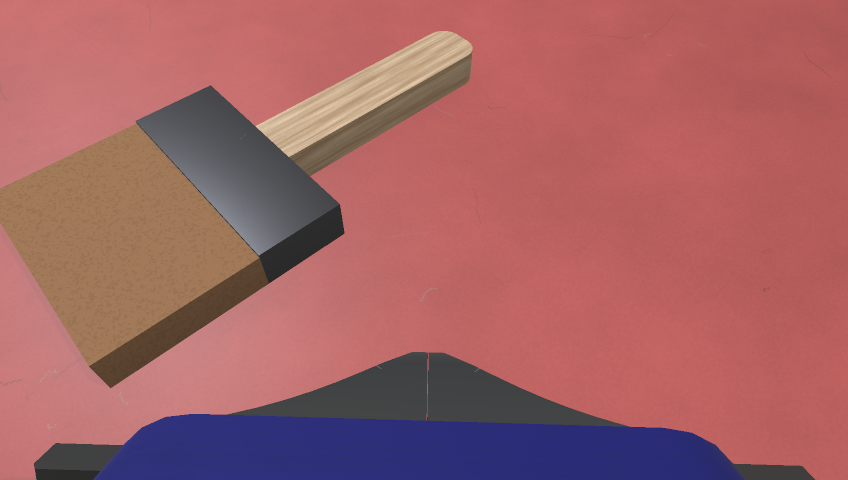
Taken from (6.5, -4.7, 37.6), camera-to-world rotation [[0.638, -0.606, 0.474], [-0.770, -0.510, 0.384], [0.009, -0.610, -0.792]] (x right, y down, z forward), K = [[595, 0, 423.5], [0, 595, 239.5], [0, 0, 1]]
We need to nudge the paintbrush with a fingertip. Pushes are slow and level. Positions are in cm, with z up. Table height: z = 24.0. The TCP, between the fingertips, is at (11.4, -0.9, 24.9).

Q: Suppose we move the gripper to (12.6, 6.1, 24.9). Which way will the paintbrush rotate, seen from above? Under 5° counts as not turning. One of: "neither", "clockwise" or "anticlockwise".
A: neither
